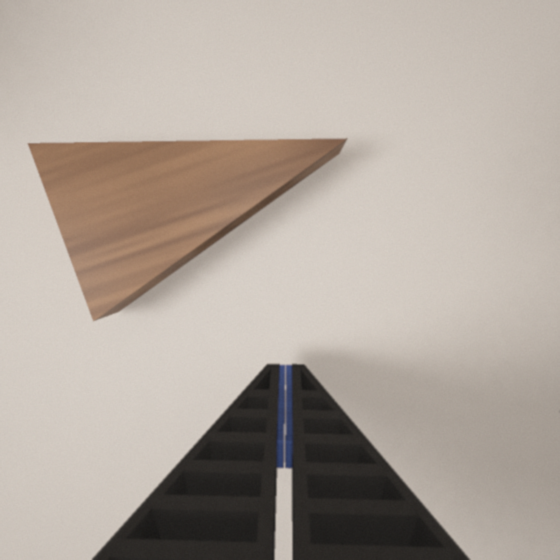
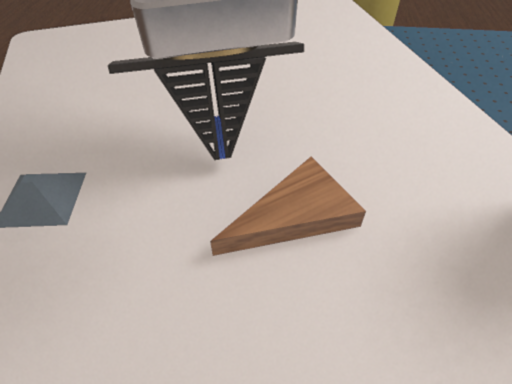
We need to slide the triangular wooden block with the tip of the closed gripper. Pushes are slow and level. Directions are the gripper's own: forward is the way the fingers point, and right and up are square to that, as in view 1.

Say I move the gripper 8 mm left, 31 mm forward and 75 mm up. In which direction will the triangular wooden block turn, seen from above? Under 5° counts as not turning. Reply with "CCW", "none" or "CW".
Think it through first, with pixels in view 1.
The push goes from (285, 376) to (265, 141).
In view 1, it goes mostly up.
The center of mass is at (163, 206).
The push's line passes right of the center of mass.
Pushing up, right of the center of mass, turns it counterclockwise.
Answer: CCW
